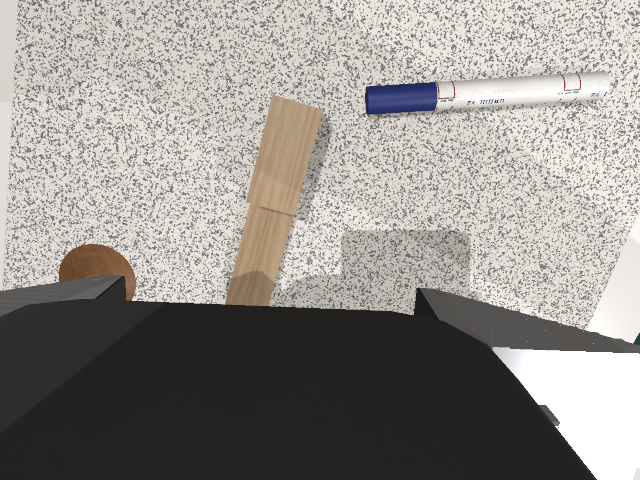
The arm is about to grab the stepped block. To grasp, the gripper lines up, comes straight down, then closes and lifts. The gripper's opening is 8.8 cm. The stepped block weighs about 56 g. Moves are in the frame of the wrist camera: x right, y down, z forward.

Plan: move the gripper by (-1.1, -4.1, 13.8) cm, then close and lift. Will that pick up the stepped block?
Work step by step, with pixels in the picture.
Open fingertips: (207, 202) and (349, 209)
Their height above the table: 1.3 cm
Way in: clear.
The fingers overlap it by 2.5 cm from their tips.
Width at the pads: 2.8 cm
Once gripped, the pads press on it about 5° from head-on.
Weight: about 56 g
Center of mass: (275, 195), 0.4 cm horizontally from the middle of where it's gripped
The pads can hold that.
Answer: Yes.

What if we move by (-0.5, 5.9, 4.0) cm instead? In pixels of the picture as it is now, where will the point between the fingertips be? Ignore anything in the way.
(269, 439)

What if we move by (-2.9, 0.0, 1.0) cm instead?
(187, 301)

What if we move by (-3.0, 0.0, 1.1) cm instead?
(183, 301)

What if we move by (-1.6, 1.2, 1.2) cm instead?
(226, 337)
